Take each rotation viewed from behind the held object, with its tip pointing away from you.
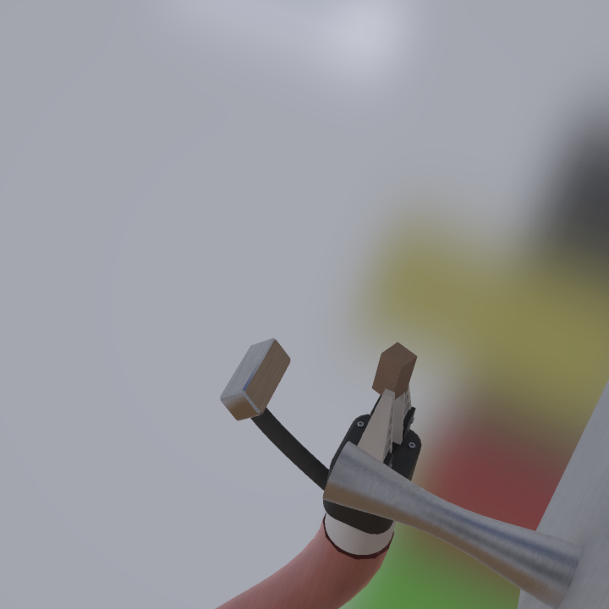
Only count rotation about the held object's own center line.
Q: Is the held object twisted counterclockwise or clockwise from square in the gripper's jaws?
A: Counterclockwise
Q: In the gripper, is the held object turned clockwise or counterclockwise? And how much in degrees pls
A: 20° counterclockwise
